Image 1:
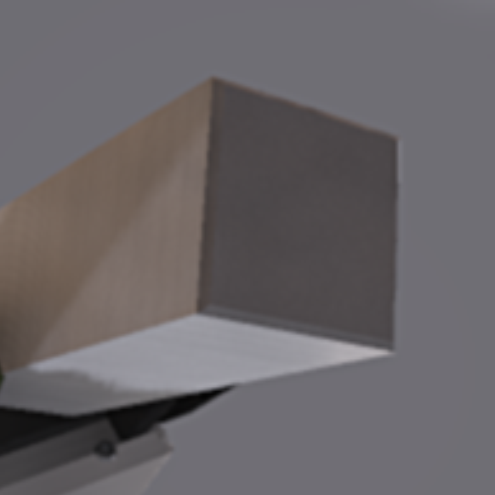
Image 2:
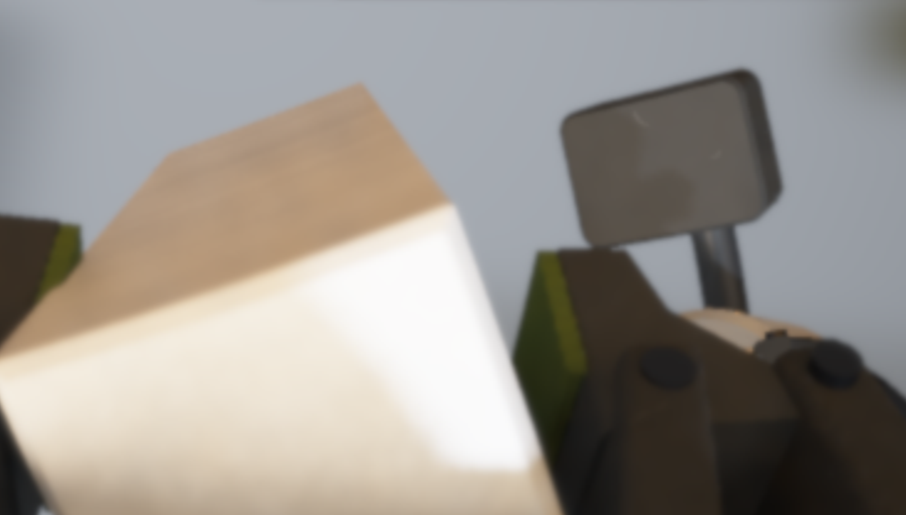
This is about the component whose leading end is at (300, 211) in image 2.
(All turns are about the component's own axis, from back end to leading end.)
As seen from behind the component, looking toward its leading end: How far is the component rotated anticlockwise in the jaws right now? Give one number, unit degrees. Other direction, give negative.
24.2
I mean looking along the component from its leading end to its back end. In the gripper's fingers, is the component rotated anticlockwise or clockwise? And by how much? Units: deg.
Clockwise, 24.2 degrees
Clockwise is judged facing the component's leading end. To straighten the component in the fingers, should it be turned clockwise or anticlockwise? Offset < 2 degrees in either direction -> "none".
Anticlockwise
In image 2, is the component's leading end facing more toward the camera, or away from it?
Away
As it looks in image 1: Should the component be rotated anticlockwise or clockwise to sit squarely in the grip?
Anticlockwise
